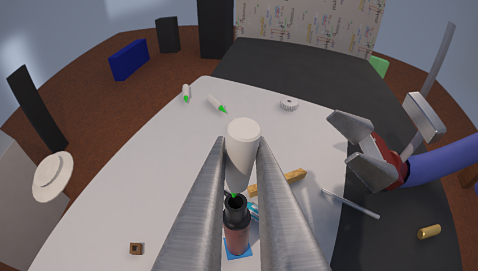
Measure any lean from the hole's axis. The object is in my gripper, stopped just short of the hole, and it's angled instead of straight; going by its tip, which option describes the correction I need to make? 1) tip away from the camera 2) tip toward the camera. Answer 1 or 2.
2
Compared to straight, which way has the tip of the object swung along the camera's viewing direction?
Away from the camera
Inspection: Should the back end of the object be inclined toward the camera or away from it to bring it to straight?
The back end should be inclined 5.9° away from the camera.
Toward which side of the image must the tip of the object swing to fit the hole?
Right
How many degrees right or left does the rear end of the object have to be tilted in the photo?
5.4° left.
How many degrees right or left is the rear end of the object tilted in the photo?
5.4° right.
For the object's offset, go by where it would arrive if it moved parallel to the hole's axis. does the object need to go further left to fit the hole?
no
